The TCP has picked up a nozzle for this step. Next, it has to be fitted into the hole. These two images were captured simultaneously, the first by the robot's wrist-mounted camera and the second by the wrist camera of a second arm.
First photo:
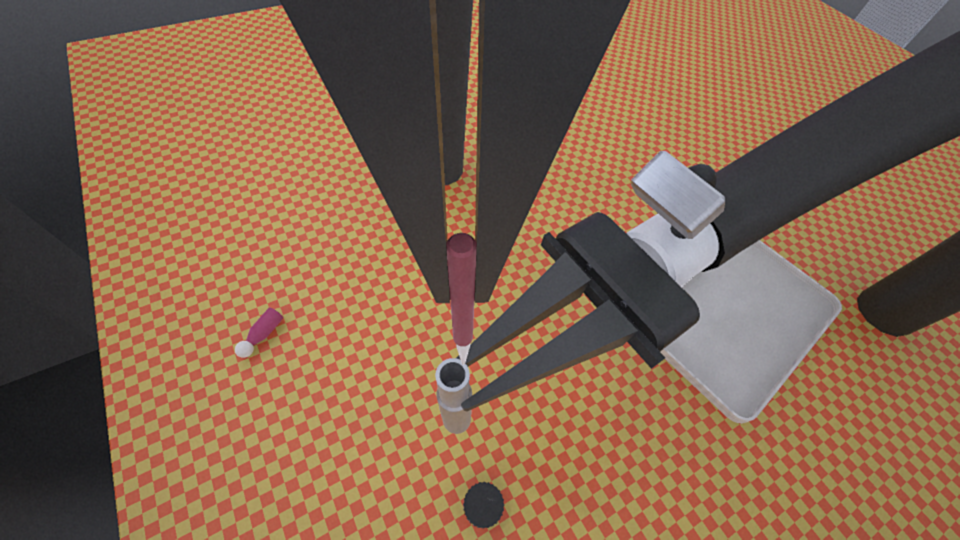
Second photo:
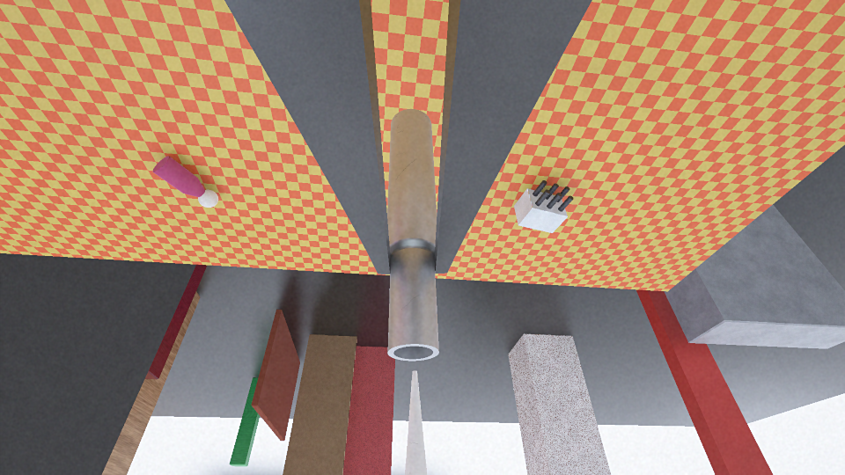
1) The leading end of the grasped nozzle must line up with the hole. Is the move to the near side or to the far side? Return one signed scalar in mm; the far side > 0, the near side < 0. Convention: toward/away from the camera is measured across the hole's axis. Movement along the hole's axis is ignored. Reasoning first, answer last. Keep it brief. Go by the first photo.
The first photo: tip at [463, 363], hole at [452, 374]
The second photo: tip at [414, 371], hole at [413, 352]
Let g be the gap along the axis, d the offset away from the first photo's camera, and s the offset to the right in the first photo
s ≈ 6.0 mm
In the first photo it looks 4.9 mm out along the axis: 0.27 g + 0.96 d - 0.05 s = 4.9
In the second photo it looks 5.7 mm out along the axis: 0.95 g - 0.16 d - 0.27 s = 5.7
Solving: g = 8.2 mm, d = 3.1 mm
=> -3.1

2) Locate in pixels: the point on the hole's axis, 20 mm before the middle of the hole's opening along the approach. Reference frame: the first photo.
[451, 363]

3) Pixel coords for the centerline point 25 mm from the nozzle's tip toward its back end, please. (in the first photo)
[463, 347]

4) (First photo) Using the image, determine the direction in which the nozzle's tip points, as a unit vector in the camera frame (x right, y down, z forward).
[-0.03, 0.49, 0.87]

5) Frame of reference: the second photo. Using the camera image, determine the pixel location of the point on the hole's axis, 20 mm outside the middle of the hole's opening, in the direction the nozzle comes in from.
[414, 415]

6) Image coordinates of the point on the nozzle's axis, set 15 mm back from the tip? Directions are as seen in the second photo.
[415, 422]

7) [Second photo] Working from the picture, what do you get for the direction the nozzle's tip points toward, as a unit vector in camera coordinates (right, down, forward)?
[-0.02, -0.81, 0.58]

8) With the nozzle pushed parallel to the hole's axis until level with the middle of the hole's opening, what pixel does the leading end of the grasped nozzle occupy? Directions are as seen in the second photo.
[414, 346]

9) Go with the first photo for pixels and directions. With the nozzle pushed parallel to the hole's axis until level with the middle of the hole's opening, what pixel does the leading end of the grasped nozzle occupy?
[463, 368]

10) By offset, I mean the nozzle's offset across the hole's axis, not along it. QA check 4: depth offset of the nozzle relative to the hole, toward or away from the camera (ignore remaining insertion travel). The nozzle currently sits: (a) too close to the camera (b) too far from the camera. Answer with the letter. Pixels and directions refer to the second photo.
a

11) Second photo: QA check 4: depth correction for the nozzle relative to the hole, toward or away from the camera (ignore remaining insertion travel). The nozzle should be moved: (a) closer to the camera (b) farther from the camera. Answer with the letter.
b
